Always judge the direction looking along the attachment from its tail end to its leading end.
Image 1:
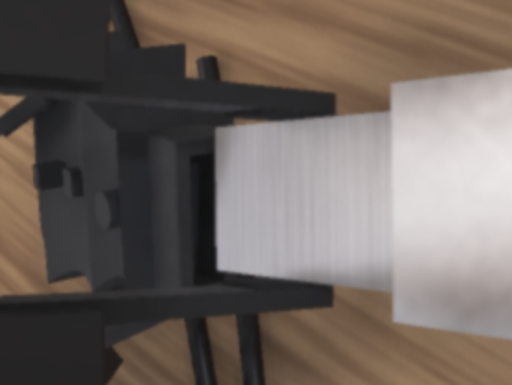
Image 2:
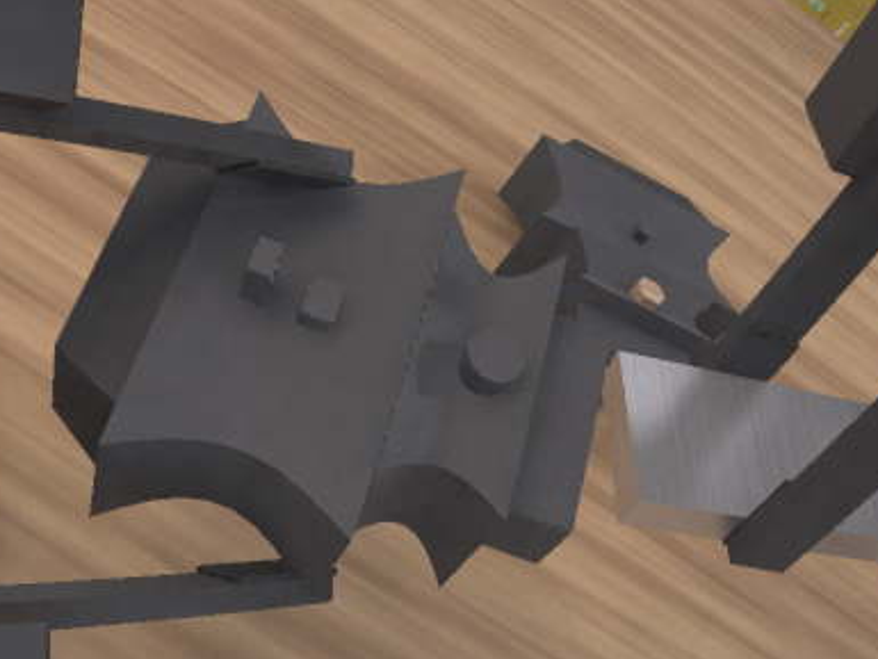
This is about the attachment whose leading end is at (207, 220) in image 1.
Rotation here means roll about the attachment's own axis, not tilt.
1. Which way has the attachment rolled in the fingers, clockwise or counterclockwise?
Counterclockwise
